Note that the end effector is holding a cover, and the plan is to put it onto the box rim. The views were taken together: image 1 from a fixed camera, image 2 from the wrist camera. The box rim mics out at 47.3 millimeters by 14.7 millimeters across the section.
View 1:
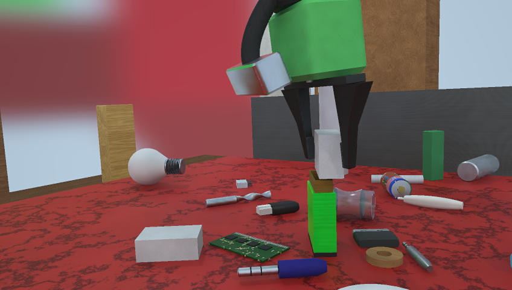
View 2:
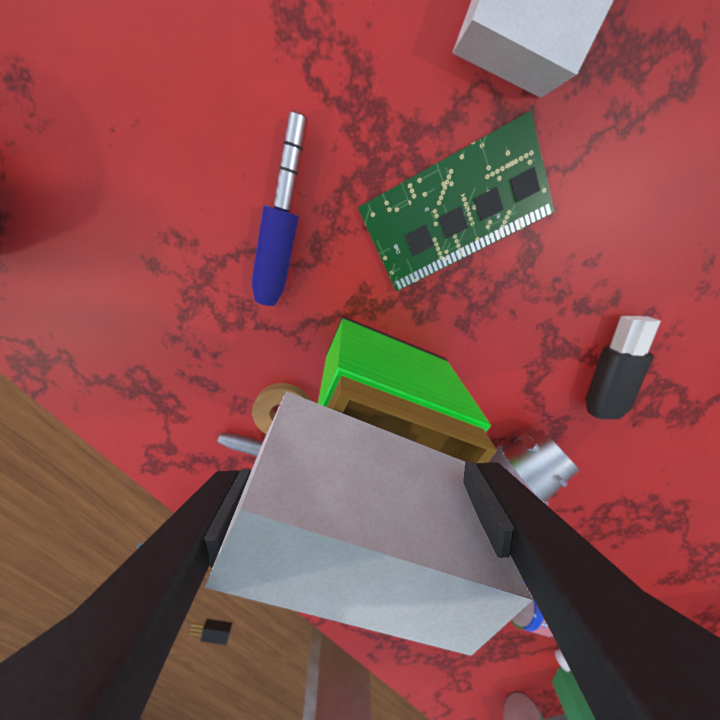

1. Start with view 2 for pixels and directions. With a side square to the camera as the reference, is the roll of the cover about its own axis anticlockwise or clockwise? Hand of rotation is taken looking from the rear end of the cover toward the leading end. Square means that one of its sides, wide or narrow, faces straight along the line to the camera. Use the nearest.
clockwise
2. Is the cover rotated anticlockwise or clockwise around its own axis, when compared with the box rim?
clockwise
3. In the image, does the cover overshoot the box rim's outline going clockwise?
Yes.
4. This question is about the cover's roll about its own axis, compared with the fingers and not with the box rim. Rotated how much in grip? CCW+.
-27°
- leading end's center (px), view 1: (328, 172)
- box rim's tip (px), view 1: (320, 174)
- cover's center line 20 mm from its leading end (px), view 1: (327, 148)
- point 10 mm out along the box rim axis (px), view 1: (320, 163)
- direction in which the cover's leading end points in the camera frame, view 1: [0.04, 0.99, 0.11]
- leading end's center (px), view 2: (365, 455)
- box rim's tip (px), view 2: (410, 443)
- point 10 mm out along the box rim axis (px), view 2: (416, 469)
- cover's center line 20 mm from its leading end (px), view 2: (369, 520)
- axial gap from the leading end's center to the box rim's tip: 3.8 mm
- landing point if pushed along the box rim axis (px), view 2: (365, 445)
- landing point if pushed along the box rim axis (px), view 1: (328, 177)
